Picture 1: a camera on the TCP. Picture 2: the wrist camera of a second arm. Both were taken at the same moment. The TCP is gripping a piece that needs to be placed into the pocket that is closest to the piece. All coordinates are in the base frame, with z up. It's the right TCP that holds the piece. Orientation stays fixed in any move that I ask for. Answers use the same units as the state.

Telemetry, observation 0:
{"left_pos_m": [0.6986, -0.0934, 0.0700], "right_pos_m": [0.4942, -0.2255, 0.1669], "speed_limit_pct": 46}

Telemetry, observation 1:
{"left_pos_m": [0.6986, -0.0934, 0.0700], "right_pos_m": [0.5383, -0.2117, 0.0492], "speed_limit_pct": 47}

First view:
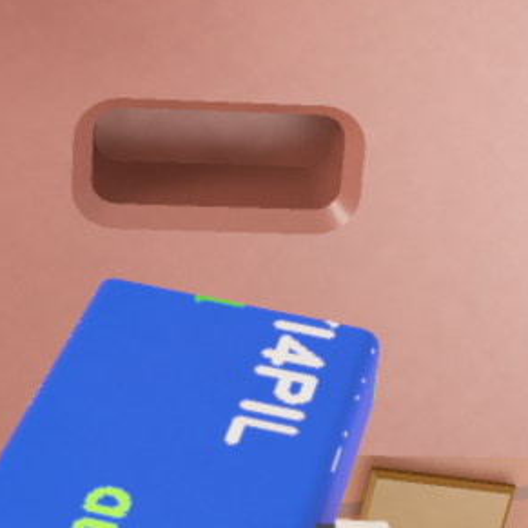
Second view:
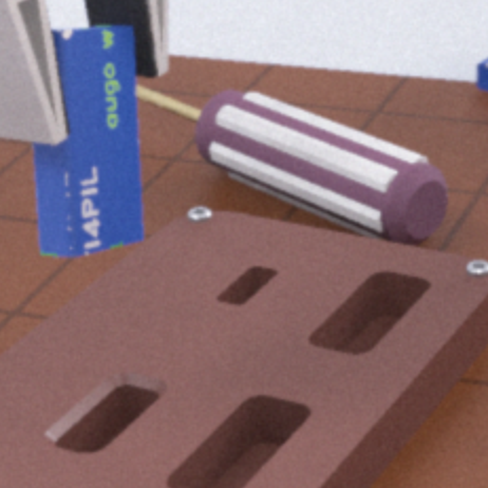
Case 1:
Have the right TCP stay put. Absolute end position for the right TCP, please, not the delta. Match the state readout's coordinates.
[0.5383, -0.2117, 0.0492]
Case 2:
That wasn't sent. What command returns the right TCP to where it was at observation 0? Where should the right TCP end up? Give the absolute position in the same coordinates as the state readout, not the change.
[0.4942, -0.2255, 0.1669]
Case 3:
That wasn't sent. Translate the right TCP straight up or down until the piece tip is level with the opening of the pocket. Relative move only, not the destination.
[0.0000, 0.0000, -0.0355]
